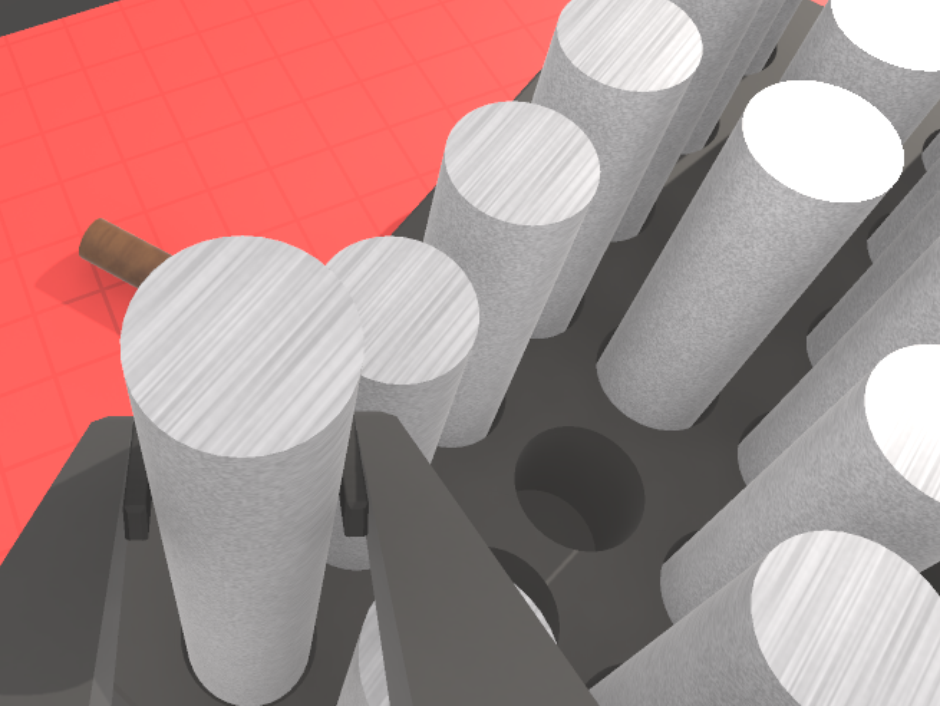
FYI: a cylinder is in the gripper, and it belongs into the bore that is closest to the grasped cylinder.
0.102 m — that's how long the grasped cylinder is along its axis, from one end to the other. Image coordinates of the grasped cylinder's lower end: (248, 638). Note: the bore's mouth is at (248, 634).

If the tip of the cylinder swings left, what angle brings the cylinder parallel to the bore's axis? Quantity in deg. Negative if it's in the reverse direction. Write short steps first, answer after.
Tip at (248, 638)
50 mm back along its center line: (246, 540)
If it were straight, that would be at (245, 541)
The difference has a component of 1.1 px right
At about 8.58 px/mm, that's 1.1 / 8.58 = 0.1 mm
Its rear end leans asin(0.1 / 50) = 0° that way
Answer: 0
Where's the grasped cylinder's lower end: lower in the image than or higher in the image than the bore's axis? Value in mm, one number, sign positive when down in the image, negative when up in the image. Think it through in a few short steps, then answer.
Tip at (248, 638), bore at (248, 634)
Gap along the axis ≈ 2.0 mm
Pushed straight in, it lands at (248, 641)
Its miss has a component of 6.5 px down in the image
Scale that way ≈ 6.86 px/mm
Offset = 6.5 / 6.86 = 0.9 mm
Answer: +0.9
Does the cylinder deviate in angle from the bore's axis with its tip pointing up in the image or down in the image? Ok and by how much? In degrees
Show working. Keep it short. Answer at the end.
Tip at (248, 638)
50 mm back along its center line: (246, 540)
If it were straight, that would be at (245, 541)
The difference has a component of 1.2 px up in the image
At about 8.7 px/mm, that's 1.2 / 8.7 = 0.1 mm
Its rear end leans asin(0.1 / 50) = 0° that way
Answer: 0 degrees
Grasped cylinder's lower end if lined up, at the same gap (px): (248, 631)
